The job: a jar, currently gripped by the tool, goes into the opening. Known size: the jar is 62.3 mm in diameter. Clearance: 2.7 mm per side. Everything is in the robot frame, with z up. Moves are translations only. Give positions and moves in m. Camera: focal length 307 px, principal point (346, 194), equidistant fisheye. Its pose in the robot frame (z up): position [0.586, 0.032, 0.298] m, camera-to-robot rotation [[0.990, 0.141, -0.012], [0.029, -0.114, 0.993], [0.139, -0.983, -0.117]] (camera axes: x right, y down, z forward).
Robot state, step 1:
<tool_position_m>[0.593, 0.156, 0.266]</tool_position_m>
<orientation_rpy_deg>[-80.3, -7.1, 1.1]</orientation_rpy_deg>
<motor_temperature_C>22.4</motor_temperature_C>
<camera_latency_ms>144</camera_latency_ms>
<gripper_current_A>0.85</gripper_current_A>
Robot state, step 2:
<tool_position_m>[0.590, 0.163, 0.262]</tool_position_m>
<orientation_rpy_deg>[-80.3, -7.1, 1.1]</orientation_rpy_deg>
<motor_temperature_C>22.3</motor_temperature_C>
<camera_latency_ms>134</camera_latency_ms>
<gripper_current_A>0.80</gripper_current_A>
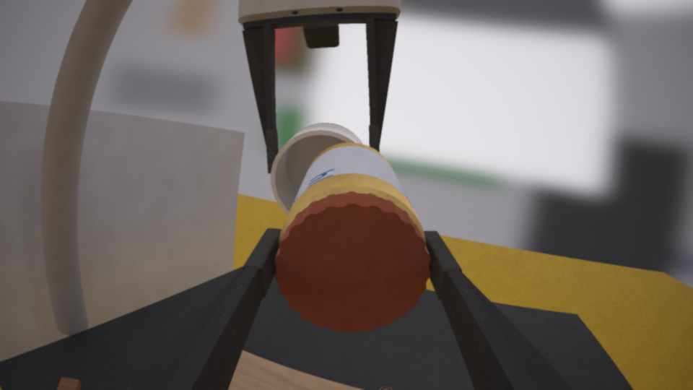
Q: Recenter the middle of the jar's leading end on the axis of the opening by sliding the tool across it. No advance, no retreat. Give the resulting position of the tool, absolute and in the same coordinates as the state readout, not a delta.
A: [0.569, 0.162, 0.260]
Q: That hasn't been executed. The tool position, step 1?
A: [0.593, 0.156, 0.266]
